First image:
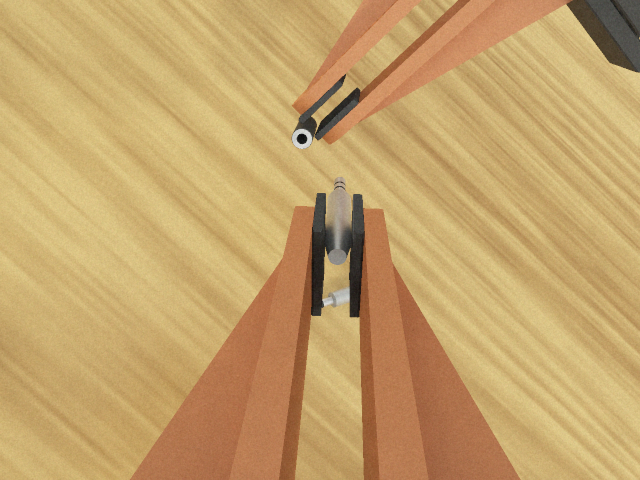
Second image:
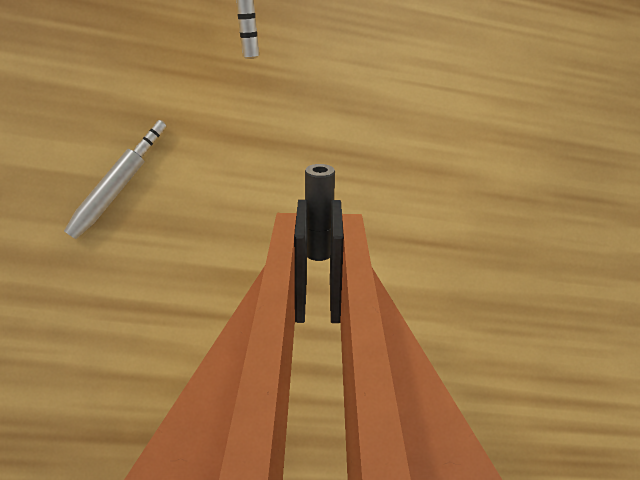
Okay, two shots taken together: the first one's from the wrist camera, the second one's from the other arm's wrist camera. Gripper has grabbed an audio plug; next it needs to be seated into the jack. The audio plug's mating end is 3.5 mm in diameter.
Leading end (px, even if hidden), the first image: (339, 181)
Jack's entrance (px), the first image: (302, 138)
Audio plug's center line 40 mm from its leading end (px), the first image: (337, 244)
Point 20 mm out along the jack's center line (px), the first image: (296, 153)
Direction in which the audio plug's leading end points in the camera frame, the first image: [0.04, -0.47, 0.88]
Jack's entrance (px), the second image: (320, 169)
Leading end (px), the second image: (251, 58)
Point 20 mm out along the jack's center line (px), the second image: (321, 86)
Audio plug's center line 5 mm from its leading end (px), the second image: (248, 32)
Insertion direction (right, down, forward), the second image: [-0.02, 0.86, 0.51]
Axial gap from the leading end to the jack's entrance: 27.2 mm
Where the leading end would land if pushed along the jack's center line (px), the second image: (257, 177)
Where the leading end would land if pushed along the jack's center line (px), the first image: (341, 158)
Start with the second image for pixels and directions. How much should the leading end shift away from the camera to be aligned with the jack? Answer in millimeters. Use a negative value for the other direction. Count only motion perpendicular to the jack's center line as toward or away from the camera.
4.4
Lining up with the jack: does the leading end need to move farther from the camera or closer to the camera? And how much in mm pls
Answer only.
Farther, 4.4 mm
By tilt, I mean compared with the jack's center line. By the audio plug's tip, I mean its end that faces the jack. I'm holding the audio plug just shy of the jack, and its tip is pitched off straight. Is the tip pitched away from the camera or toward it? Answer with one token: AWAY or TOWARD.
TOWARD
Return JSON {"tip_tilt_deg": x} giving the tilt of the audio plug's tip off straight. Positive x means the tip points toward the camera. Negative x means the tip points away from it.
{"tip_tilt_deg": 3}
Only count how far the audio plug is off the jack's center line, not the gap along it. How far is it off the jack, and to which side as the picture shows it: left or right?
14.9 mm to the left
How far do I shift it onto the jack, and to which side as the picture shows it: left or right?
14.9 mm to the right
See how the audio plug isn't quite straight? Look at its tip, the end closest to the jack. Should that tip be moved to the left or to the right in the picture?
Left
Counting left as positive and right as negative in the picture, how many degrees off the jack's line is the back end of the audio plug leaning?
4°
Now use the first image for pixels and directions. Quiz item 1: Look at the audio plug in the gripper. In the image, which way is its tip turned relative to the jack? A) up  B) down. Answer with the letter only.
A
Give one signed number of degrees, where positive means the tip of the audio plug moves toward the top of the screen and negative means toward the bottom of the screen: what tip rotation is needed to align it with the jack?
-5
